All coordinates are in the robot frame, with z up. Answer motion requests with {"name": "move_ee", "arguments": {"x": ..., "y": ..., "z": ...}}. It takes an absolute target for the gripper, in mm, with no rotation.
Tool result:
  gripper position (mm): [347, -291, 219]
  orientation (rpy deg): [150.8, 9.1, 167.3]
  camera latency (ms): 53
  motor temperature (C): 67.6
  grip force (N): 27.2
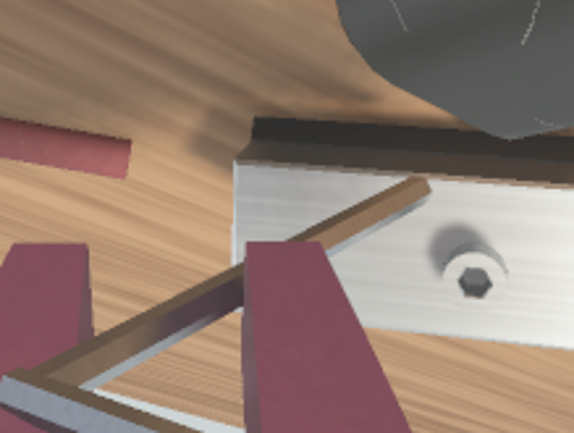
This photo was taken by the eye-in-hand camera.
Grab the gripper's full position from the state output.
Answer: [347, -291, 219]
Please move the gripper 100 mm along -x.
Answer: {"name": "move_ee", "arguments": {"x": 247, "y": -291, "z": 219}}
